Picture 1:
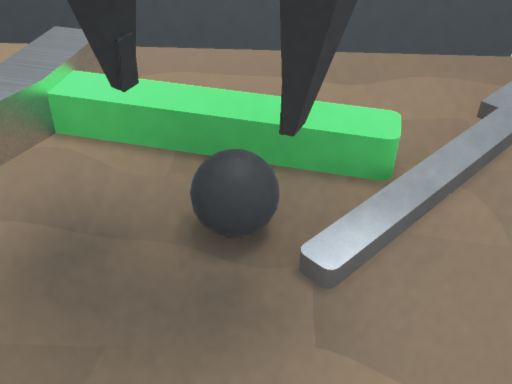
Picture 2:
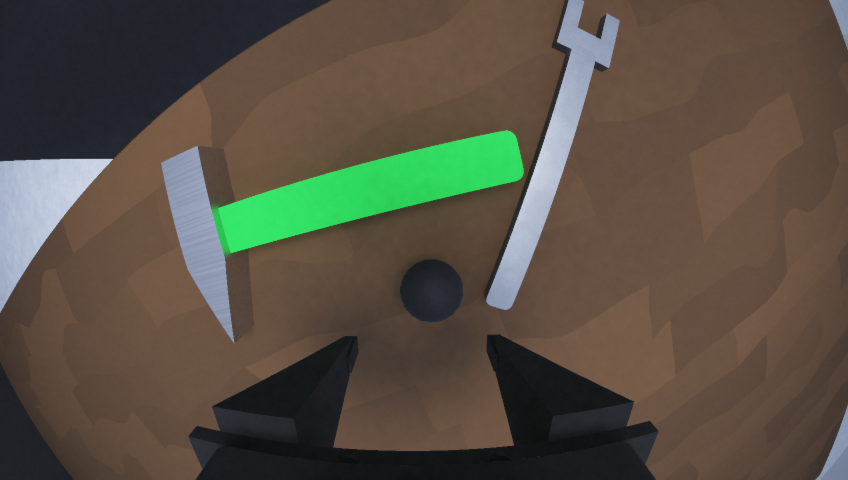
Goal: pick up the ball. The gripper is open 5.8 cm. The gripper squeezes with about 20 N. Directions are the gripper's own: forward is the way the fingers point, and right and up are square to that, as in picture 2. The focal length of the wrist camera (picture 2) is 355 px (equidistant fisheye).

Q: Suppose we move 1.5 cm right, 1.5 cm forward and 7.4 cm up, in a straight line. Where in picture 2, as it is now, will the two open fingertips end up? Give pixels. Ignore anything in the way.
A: [389, 176] and [517, 176]

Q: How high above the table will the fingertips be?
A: 4.4 cm

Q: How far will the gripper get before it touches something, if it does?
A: All the way
